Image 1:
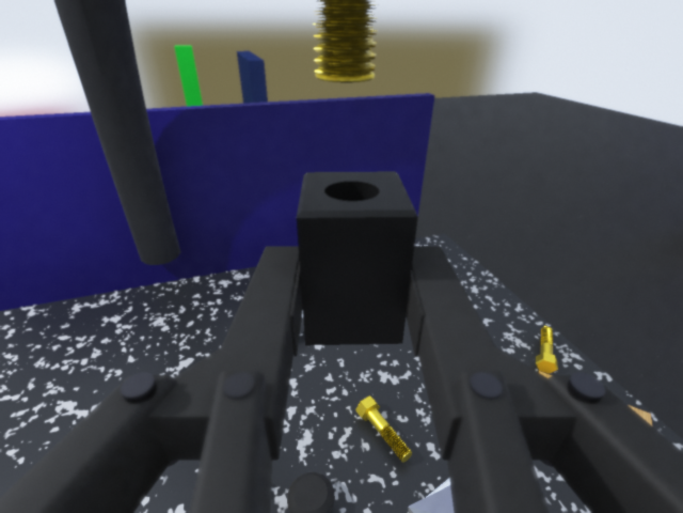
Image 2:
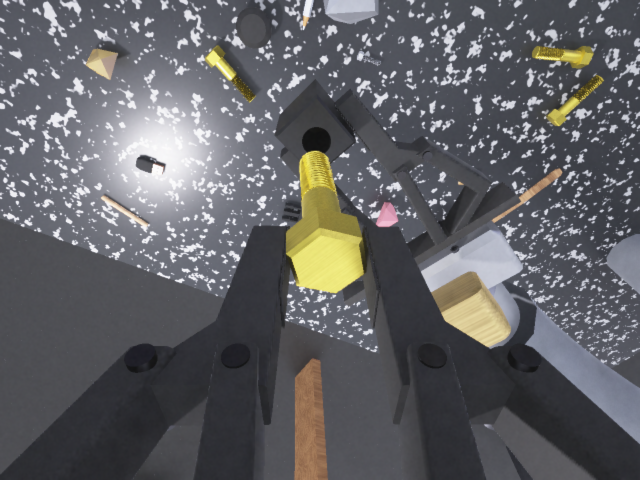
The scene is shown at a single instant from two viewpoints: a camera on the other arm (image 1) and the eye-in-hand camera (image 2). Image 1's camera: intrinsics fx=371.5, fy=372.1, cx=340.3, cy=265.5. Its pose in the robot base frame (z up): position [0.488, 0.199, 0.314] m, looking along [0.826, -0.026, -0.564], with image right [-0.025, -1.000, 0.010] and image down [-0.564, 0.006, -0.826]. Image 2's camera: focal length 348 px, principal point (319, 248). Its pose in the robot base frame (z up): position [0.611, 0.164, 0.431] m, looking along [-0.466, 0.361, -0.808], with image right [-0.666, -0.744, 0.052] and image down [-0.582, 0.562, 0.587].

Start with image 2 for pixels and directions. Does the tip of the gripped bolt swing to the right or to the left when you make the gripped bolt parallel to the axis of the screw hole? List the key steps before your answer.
Tip at (314, 164)
50 mm back along its center line: (325, 240)
If it were straight, that would be at (317, 235)
The difference has a component of 7.5 px to the right
At about 3.73 px/mm, that's 7.5 / 3.73 = 2.0 mm
Its tail end leans asin(2.0 / 50) = 2° that way, so its tip points to the left
Answer: Right
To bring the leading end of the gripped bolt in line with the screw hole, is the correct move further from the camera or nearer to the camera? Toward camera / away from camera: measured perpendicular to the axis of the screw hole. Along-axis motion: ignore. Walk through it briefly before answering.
Image 2: tip at (314, 164), screw hole at (316, 141)
Image 1: tip at (344, 77), screw hole at (351, 190)
Let g be the gap along the axis, d the offset away from image 2's camera, and s the offset to the right in image 2
s ≈ -1.2 mm
In image 2 it looks 8.4 mm out along the axis: 0.31 g + 0.95 d + 0.01 s = 8.4
In image 1 it looks 21.6 mm out along the axis: 0.93 g - 0.29 d - 0.21 s = 21.6
Solving: g = 23.3 mm, d = 1.2 mm
Answer: Nearer
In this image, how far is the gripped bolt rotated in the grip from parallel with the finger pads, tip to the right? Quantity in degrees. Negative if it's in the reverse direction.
-3
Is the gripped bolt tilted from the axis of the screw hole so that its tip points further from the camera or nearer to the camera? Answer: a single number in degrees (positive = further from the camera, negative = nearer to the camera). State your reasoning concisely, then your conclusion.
If it were straight, the gripped bolt would be seen about 22° from end-on
It's seen about 24° from end-on
Its tail end leans 24 - 22 = 2° further from the camera, so its tip points nearer to the camera
Answer: -2
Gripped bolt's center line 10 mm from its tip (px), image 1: (345, 15)
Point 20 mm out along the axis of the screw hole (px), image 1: (353, 95)
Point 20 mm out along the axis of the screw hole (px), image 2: (317, 158)
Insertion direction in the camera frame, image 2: [-0.02, -0.57, 0.82]
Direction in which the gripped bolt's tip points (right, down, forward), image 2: [-0.07, -0.60, 0.80]
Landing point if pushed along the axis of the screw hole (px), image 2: (314, 144)
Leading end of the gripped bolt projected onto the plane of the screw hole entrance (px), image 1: (344, 191)
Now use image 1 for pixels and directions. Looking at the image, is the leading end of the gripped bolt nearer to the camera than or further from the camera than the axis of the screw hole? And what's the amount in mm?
Nearer, 0.4 mm
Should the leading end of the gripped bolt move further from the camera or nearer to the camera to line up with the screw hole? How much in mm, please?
Further, 0.4 mm
